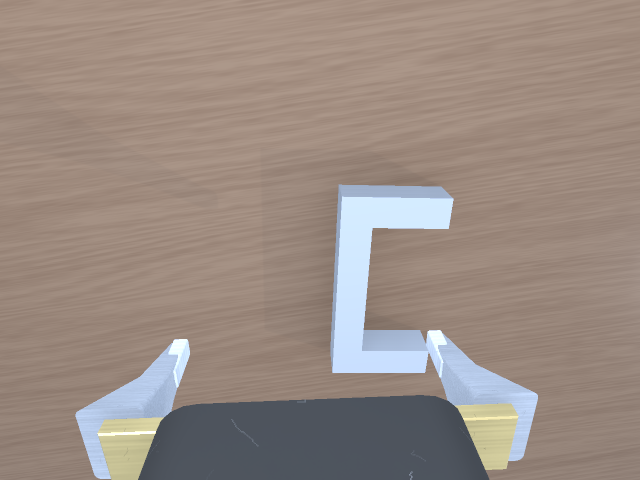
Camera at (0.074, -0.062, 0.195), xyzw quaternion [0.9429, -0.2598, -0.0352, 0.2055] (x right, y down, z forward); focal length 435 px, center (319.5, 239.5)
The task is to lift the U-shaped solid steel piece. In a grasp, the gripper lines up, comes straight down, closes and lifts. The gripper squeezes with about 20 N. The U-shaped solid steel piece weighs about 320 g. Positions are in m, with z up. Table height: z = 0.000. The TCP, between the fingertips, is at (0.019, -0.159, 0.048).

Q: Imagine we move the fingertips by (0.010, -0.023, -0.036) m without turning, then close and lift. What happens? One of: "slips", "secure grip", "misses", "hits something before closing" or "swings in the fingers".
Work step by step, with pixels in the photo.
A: Open fingertips: (249, 323) and (443, 316)
Their height above the table: 0.011 m
Way in: clear.
The fingers overlap it by 0.006 m from their tips.
Width at the pads: 0.014 m
Once gripped, the pads press on it head-on.
Weight: about 320 g
Center of mass: (370, 284), 0.022 m horizontally from the middle of where it's gripped
The pads can hold that.
Answer: secure grip

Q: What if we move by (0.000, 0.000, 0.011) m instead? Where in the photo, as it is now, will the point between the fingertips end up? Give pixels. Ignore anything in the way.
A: (309, 358)

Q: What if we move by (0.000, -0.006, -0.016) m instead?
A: (315, 329)

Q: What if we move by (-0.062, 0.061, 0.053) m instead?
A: (4, 404)

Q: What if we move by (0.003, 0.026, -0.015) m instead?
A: (282, 274)
